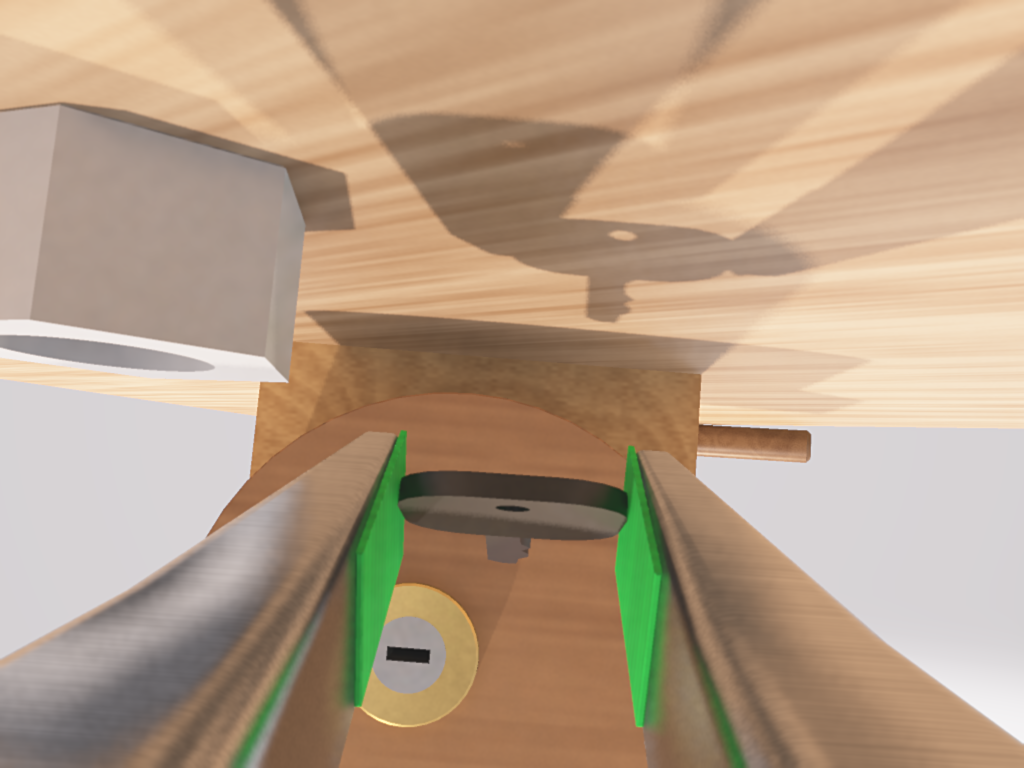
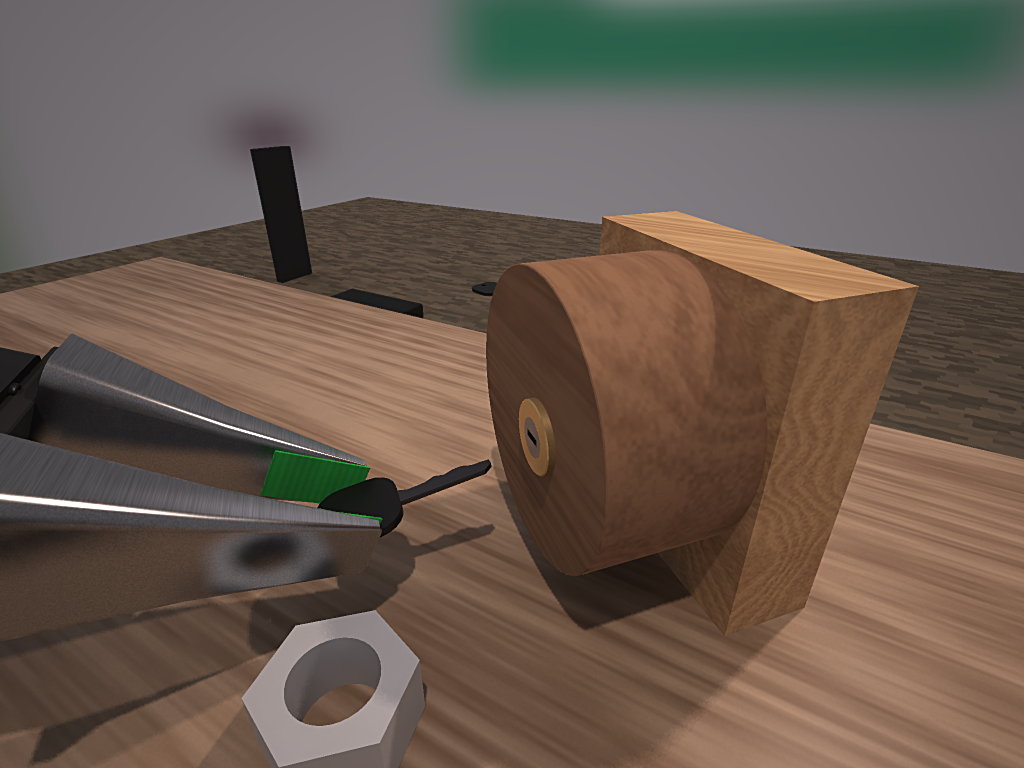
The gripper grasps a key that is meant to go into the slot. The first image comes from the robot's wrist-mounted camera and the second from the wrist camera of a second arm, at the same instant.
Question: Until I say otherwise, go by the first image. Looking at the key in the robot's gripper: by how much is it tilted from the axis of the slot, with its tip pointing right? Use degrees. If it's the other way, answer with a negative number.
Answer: 0

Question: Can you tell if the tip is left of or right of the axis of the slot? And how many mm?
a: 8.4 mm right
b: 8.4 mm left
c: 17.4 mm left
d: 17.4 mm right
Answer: d

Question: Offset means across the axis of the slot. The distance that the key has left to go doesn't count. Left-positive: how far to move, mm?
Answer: 17.4 mm

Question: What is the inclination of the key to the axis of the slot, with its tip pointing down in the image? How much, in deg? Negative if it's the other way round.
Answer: 10

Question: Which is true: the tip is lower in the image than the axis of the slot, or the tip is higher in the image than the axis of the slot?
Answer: Higher

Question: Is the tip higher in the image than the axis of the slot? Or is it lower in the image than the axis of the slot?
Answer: Higher
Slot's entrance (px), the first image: (408, 654)
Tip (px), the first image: (509, 557)
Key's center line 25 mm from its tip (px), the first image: (510, 534)
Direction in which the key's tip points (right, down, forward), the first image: [-0.01, 0.30, 0.96]
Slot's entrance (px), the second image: (532, 437)
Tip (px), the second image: (490, 462)
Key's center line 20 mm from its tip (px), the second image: (434, 483)
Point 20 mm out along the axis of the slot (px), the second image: (469, 450)
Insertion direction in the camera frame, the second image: [0.94, -0.16, 0.30]
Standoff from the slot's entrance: 8.7 mm
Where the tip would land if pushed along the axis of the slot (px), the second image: (514, 457)
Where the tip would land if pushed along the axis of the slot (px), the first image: (509, 555)

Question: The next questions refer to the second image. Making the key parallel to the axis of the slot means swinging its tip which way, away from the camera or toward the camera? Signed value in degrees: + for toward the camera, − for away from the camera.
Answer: -6
